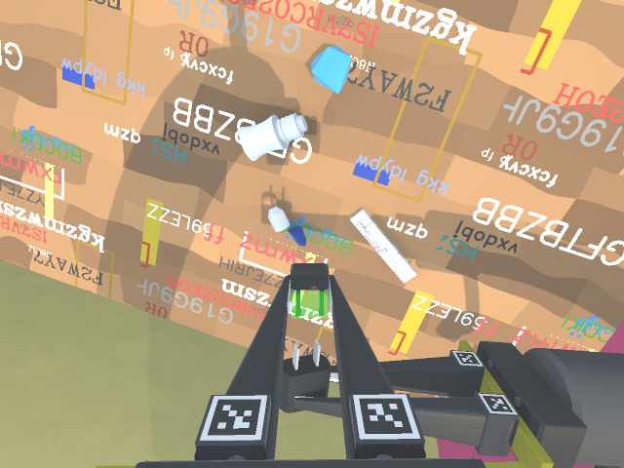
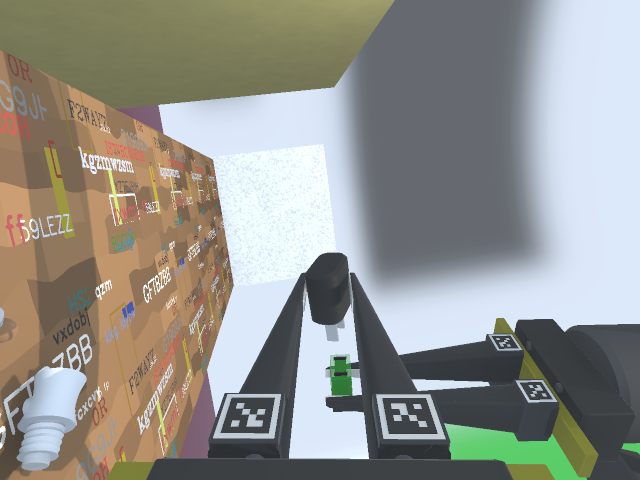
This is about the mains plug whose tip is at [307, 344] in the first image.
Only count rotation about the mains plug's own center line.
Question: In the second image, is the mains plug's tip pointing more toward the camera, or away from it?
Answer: away
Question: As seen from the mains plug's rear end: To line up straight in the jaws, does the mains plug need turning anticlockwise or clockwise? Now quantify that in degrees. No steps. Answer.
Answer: anticlockwise, 18°
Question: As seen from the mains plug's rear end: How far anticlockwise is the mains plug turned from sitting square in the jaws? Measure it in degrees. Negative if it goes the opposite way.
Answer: -18
